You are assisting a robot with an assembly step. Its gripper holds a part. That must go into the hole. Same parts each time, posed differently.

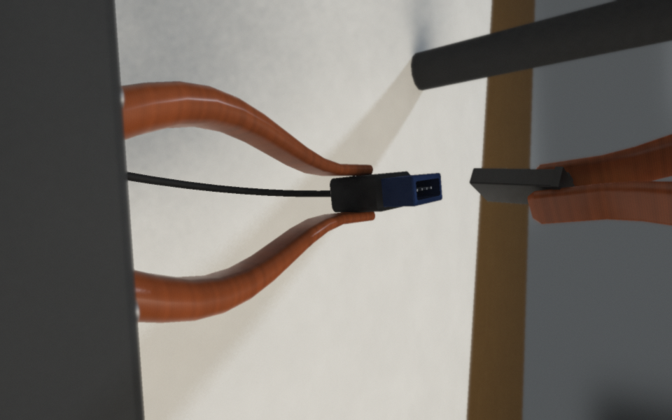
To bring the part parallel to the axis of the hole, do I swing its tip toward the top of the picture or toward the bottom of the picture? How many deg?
6° down
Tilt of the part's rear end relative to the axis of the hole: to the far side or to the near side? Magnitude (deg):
5° to the near side

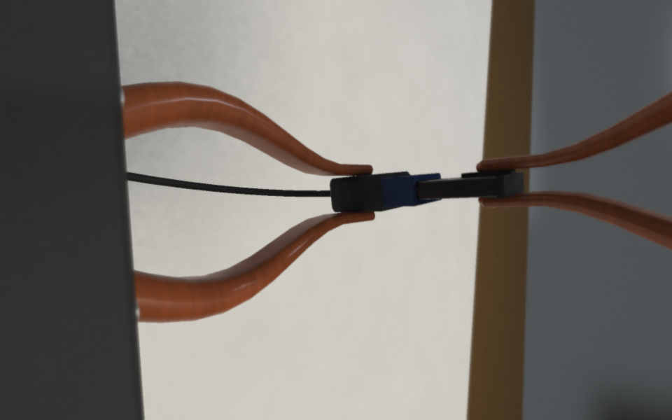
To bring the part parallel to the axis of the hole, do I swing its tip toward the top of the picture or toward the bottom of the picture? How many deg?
0°
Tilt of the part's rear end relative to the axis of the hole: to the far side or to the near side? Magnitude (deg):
0°

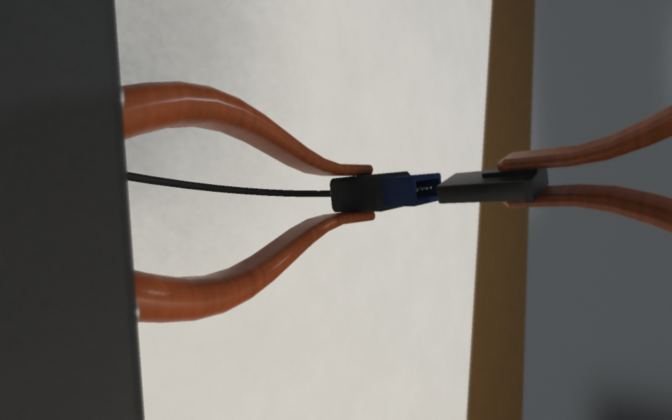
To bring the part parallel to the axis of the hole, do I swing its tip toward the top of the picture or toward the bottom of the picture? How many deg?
0°
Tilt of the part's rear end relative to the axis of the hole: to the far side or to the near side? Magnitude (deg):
1° to the far side

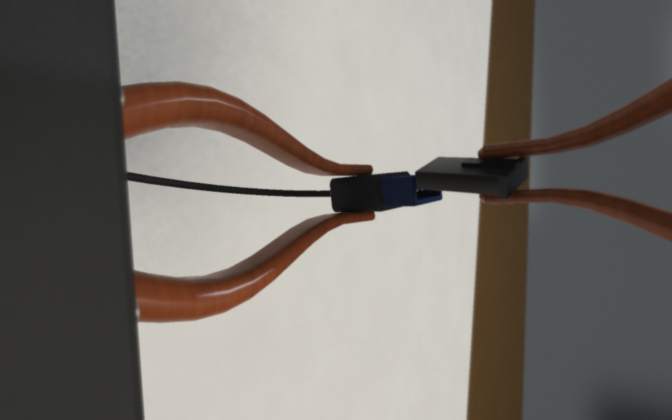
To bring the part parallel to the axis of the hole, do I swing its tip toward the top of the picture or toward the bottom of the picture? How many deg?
7° down
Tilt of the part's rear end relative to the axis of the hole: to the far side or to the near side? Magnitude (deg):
0°

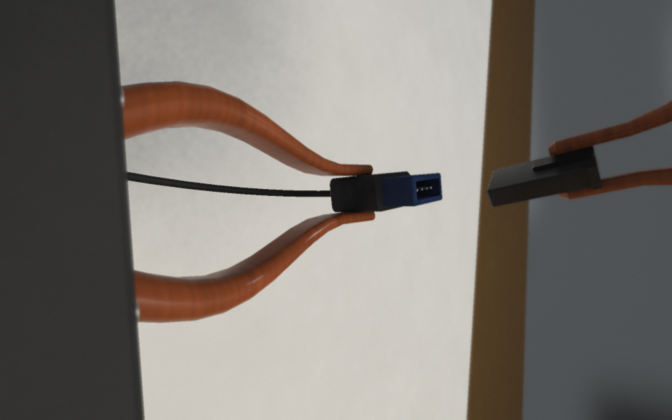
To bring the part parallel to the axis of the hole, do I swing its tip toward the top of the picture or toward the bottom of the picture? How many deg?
10° up
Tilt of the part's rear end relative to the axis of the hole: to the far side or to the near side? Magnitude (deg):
7° to the far side

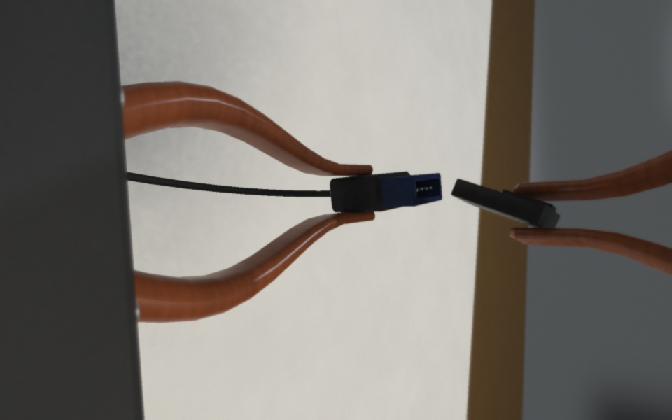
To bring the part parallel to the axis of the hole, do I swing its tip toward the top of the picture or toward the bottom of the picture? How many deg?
20° down
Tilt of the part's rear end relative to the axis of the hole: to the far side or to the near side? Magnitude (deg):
4° to the near side

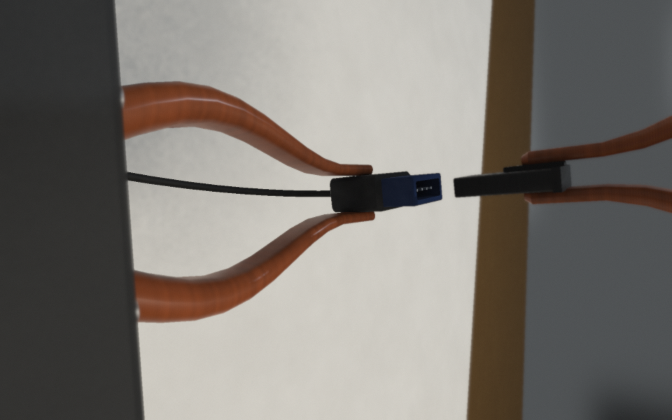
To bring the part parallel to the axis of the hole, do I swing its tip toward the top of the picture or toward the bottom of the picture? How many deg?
2° up
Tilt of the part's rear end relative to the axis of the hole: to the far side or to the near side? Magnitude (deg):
5° to the far side

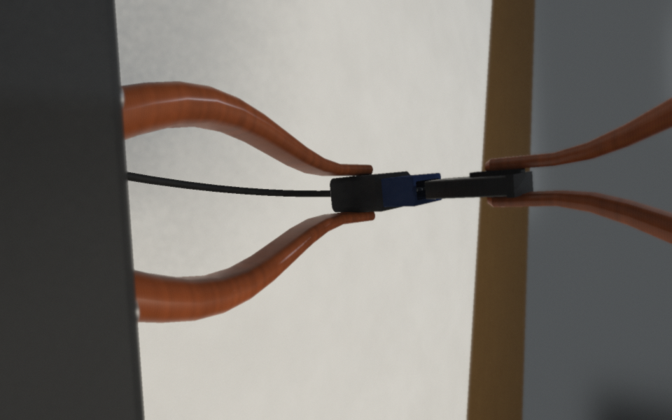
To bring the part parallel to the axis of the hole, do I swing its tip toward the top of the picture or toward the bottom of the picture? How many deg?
0°
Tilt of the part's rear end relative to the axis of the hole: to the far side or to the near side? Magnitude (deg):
0°
